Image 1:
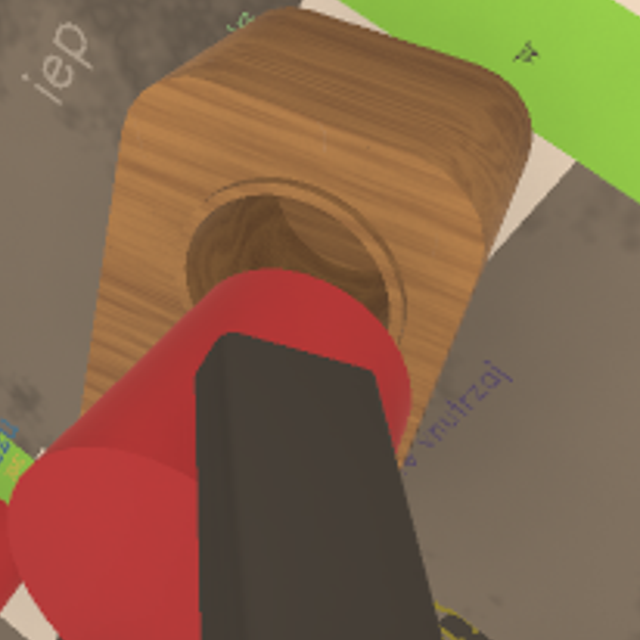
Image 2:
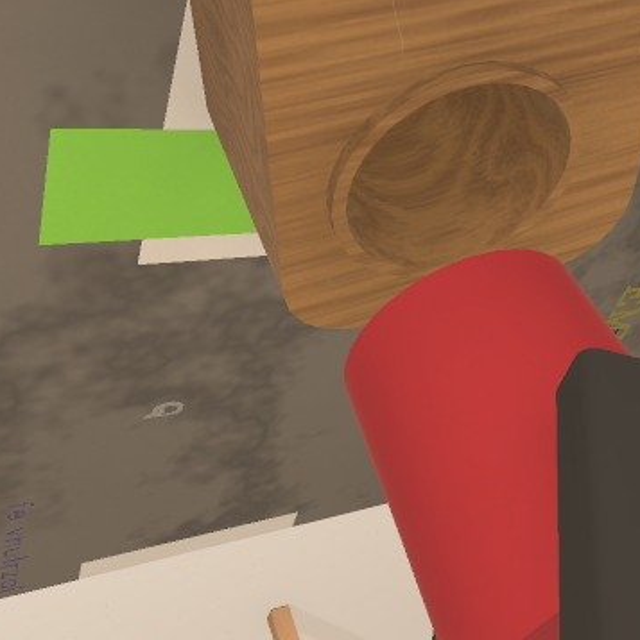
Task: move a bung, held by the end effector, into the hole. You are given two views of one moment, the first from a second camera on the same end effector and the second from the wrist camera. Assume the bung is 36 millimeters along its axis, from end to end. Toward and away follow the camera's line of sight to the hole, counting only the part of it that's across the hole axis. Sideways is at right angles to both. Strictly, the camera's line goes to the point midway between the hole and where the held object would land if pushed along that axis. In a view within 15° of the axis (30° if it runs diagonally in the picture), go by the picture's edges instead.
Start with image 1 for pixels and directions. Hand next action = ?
Move the bung 7.0 mm left and 6.2 mm away from the camera. Then push it straight in.

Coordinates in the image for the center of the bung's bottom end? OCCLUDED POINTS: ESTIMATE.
(293, 373)

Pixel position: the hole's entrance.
(282, 294)

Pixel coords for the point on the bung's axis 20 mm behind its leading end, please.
(224, 480)

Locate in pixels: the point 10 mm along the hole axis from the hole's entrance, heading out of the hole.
(255, 330)

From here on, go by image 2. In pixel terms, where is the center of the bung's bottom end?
(463, 337)

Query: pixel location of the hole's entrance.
(463, 181)

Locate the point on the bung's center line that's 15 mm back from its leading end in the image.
(521, 444)

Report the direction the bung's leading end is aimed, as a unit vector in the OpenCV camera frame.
[-0.46, -0.67, 0.58]

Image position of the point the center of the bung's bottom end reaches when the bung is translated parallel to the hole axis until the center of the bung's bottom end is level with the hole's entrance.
(400, 220)

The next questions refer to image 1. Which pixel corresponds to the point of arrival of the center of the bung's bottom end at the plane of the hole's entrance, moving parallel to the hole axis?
(345, 294)

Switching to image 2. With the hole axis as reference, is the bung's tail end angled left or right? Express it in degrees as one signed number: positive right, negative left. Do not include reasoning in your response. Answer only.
0
